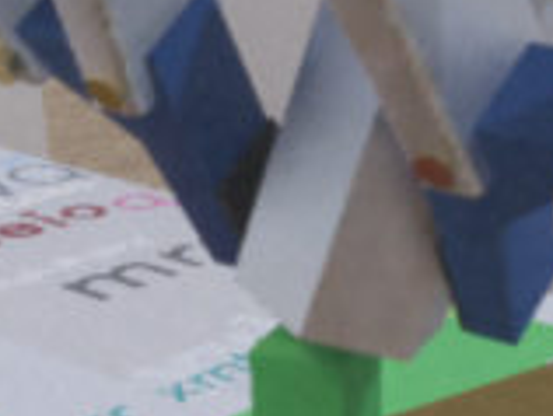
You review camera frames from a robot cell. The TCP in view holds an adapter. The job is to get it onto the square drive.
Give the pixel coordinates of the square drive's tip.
[315, 328]

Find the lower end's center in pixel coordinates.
[340, 305]

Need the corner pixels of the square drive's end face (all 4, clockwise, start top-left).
[257, 339], [292, 309], [371, 319], [340, 349]

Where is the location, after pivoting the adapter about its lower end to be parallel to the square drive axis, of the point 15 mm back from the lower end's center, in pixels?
[337, 181]

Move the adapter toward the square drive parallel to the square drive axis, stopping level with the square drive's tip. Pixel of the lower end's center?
[341, 337]

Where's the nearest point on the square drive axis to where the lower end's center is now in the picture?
[314, 296]

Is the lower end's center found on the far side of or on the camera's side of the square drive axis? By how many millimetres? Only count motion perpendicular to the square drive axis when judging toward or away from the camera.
3 mm to the camera's side

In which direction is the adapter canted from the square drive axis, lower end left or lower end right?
Left

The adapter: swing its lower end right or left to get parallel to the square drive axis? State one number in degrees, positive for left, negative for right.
-19

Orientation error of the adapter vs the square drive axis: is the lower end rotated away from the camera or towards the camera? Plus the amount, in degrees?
5° away

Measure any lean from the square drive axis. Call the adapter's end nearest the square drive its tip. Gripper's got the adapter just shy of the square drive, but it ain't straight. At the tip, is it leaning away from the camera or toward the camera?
Away
